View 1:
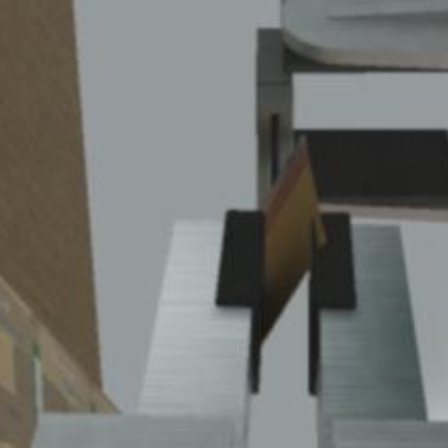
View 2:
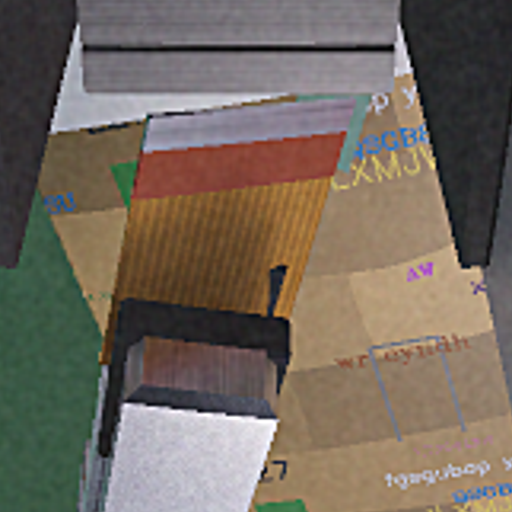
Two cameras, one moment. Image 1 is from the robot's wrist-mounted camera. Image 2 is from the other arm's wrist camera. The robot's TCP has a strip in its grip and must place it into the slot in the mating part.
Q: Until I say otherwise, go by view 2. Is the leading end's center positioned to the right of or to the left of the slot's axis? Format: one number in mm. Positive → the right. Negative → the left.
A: 1.9
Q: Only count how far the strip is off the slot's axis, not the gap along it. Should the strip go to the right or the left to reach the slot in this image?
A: The left
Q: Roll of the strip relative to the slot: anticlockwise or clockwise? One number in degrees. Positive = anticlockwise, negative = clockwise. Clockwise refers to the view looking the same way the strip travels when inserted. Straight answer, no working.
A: -26
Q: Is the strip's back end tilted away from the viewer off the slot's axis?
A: no
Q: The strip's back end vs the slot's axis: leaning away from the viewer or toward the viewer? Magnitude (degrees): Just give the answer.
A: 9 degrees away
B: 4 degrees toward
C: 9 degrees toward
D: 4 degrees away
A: B
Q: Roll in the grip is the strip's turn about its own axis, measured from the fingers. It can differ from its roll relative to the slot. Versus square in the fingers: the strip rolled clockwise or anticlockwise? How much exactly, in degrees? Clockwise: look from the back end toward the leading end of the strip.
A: 26 degrees clockwise
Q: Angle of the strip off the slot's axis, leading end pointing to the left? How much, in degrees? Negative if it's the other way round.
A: -12
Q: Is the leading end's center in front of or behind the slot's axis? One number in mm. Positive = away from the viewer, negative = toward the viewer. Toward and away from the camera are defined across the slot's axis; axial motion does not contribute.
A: 0.4
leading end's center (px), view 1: (272, 189)
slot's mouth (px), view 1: (274, 168)
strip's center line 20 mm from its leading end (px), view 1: (281, 251)
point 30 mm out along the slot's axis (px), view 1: (276, 291)
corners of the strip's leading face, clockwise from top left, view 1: (300, 136), (303, 137), (246, 239), (243, 237)
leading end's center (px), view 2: (257, 107)
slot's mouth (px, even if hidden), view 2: (238, 78)
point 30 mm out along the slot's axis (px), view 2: (238, 299)
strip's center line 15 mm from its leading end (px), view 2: (227, 224)
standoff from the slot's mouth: 3.6 mm
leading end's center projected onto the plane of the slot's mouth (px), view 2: (257, 76)
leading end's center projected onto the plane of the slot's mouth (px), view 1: (272, 176)
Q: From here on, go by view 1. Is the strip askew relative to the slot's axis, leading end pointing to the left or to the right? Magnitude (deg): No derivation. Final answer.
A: 4 degrees left
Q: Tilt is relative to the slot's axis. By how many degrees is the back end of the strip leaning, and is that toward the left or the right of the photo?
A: 4°, toward the right.
